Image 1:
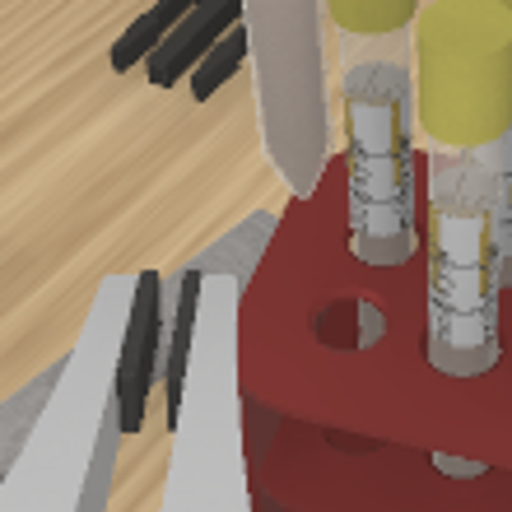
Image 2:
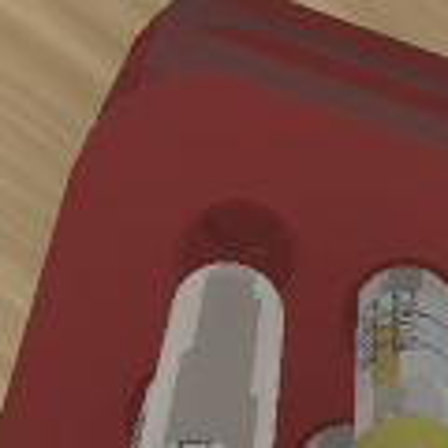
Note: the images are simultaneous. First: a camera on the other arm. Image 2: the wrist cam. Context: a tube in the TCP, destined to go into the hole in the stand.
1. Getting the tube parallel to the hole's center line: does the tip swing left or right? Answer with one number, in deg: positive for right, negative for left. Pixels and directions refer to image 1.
0

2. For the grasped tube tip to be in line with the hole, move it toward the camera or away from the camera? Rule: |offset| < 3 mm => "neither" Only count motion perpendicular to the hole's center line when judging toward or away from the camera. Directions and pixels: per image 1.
neither

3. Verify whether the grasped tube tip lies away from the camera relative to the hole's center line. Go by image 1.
yes

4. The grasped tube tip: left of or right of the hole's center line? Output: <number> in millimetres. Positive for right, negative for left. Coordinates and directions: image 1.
-5

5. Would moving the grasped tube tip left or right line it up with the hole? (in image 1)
right
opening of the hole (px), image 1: (349, 319)
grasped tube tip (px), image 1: (302, 193)
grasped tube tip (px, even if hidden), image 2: (232, 289)
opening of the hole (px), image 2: (239, 264)
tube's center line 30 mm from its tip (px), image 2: (214, 403)
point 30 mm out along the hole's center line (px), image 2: (220, 361)
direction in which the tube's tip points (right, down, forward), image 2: [-0.01, -0.46, 0.89]
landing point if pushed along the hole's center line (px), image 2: (247, 213)
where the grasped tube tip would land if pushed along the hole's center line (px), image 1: (315, 316)

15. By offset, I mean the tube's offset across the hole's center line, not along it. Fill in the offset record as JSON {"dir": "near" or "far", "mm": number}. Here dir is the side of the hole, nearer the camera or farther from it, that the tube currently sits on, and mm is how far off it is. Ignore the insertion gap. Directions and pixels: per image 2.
{"dir": "near", "mm": 5}

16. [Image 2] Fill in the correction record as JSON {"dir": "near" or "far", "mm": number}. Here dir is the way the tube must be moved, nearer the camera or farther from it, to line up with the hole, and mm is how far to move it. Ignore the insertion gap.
{"dir": "far", "mm": 5}
